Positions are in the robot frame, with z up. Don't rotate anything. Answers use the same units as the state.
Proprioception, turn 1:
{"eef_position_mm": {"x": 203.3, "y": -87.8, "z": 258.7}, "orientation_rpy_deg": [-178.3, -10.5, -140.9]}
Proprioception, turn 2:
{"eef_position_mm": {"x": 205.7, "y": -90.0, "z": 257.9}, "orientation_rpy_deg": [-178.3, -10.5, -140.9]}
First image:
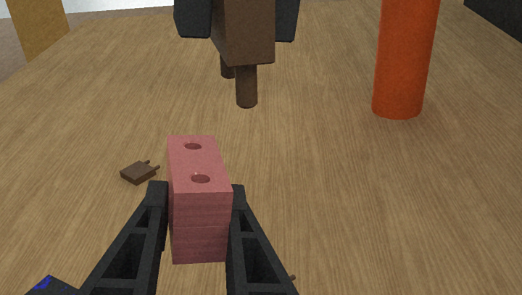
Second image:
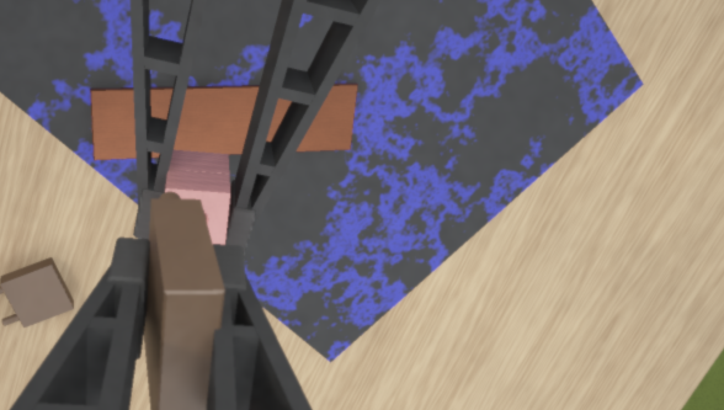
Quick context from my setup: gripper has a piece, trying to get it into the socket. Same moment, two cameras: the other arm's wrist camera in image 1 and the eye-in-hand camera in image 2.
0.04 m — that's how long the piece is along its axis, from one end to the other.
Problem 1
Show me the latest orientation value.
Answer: [-178.3, -10.5, -140.9]
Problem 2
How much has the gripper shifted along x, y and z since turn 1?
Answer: {"x": 2.4, "y": -2.2, "z": -0.8}
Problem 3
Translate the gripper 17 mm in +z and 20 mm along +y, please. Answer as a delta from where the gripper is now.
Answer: {"x": 0.0, "y": 20.0, "z": 17.0}
